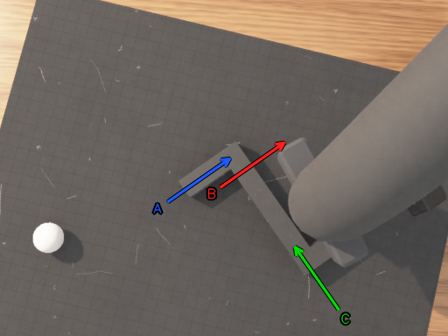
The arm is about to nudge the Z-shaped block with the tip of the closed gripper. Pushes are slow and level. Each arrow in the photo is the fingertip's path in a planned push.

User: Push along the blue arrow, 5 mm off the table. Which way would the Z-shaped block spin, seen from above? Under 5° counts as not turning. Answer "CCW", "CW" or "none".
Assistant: CW
